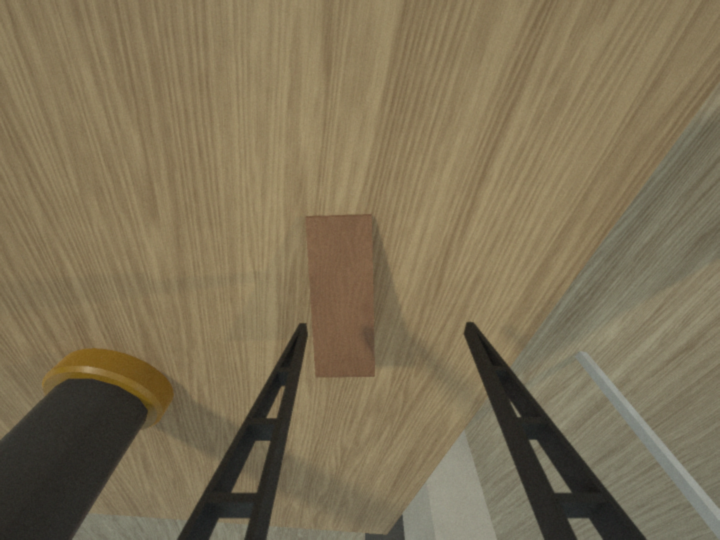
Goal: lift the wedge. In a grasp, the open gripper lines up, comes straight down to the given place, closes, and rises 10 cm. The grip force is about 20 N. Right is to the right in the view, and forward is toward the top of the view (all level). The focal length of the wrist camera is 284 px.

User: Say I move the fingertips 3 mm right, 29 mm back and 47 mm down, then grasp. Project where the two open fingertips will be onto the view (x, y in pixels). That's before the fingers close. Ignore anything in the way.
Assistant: (327, 308) and (438, 307)

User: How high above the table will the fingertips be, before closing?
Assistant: 13 mm

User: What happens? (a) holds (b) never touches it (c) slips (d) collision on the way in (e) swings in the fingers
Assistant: d

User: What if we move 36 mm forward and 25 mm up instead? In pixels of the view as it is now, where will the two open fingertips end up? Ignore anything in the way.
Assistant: (283, 301) and (512, 299)

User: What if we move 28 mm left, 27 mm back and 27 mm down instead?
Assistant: (272, 329) and (394, 328)
